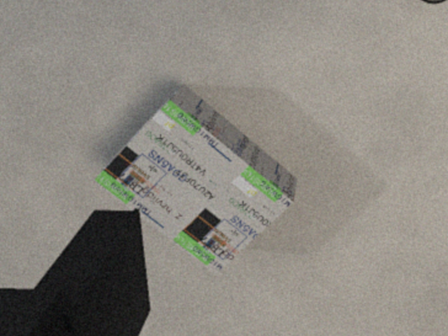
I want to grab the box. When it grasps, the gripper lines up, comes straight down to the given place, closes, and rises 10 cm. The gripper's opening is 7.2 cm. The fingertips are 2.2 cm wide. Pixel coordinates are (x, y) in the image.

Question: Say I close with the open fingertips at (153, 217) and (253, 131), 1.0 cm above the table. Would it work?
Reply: Yes
